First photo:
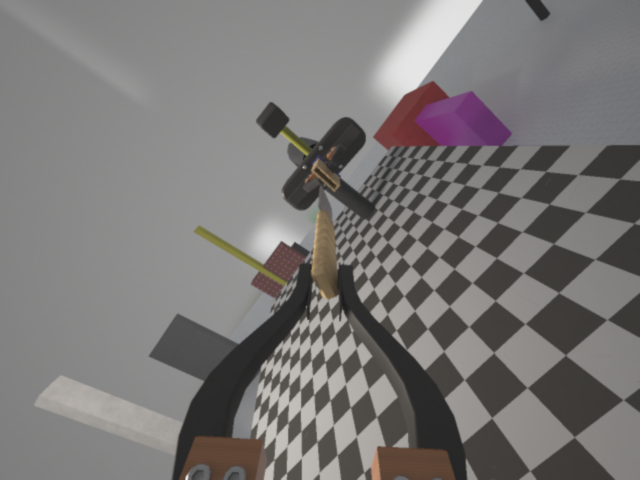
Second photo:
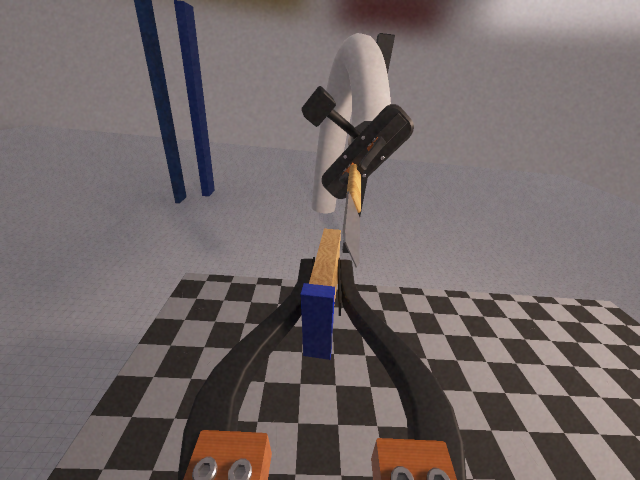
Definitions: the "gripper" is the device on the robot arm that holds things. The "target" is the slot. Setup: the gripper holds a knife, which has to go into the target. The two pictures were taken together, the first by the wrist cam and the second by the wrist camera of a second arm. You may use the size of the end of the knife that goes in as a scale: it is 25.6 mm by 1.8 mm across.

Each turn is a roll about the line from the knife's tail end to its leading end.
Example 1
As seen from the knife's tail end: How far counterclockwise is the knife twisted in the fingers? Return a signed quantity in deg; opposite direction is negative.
+25
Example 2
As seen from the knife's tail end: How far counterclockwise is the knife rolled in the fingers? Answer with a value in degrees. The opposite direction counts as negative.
+25
